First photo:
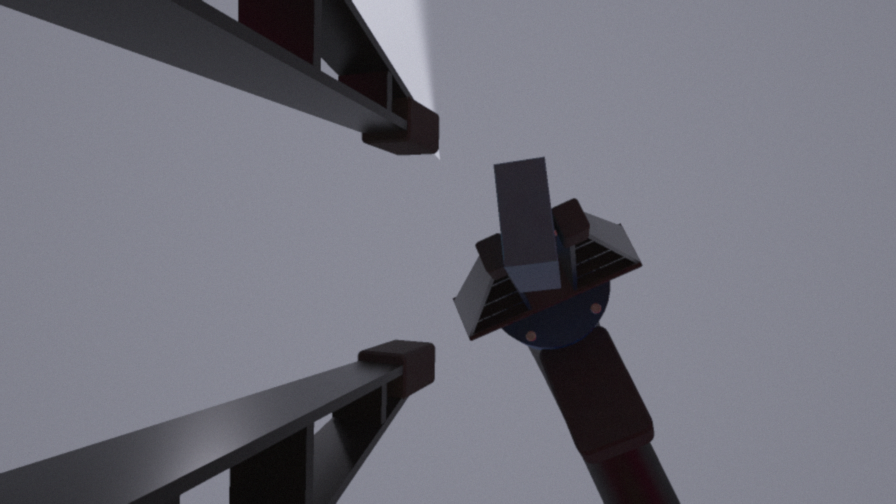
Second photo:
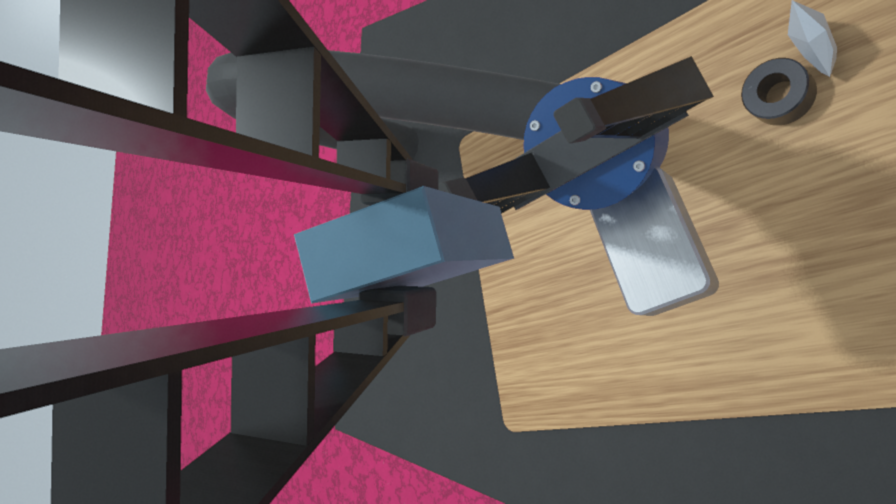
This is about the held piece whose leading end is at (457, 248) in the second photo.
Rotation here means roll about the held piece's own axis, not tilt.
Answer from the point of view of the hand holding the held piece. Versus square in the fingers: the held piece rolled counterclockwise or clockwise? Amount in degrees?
18° counterclockwise
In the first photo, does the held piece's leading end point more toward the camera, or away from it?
toward
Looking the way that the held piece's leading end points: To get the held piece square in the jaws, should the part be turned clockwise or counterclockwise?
clockwise
